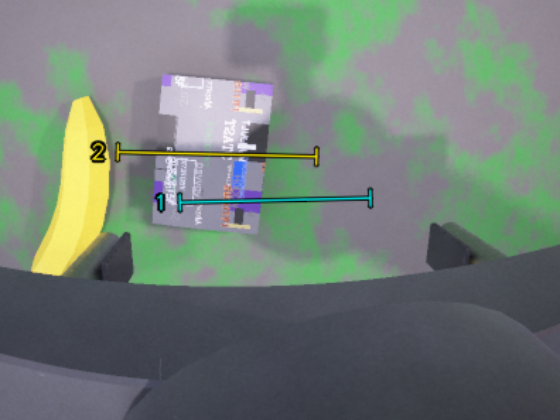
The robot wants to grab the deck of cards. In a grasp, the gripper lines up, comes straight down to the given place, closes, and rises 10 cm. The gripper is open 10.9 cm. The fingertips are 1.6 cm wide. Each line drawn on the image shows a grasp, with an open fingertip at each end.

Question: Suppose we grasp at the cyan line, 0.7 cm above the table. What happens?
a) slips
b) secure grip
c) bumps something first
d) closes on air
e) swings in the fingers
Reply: c
